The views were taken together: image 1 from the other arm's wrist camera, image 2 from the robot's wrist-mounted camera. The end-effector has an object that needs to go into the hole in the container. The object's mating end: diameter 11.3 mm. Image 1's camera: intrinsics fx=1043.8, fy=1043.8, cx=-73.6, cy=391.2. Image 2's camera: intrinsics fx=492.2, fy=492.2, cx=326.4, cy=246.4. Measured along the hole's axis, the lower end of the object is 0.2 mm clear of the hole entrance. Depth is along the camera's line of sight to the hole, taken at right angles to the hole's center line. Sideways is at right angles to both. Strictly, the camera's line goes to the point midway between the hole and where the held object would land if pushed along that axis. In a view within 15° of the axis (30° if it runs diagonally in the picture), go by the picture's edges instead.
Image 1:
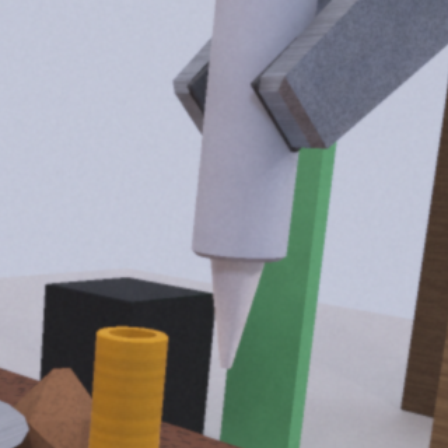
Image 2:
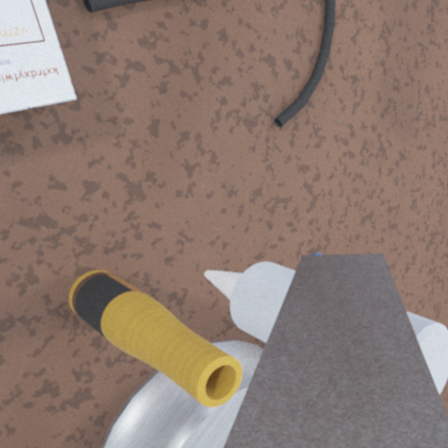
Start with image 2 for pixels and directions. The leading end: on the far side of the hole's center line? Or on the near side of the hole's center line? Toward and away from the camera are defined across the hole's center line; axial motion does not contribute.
Near side
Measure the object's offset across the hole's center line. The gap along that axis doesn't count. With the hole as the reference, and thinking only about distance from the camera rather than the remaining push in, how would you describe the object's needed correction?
Further from the camera
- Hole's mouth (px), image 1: [132, 333]
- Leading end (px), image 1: [225, 367]
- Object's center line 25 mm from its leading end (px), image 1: [238, 250]
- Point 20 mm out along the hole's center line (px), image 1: [138, 252]
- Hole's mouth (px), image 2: [221, 382]
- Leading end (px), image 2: [207, 273]
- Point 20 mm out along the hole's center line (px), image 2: [260, 409]
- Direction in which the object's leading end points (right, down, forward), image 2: [-0.72, -0.21, 0.67]
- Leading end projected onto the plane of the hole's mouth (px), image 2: [207, 273]
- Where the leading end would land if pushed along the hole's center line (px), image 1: [225, 368]
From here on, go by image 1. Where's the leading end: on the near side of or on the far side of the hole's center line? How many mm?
32 mm to the near side
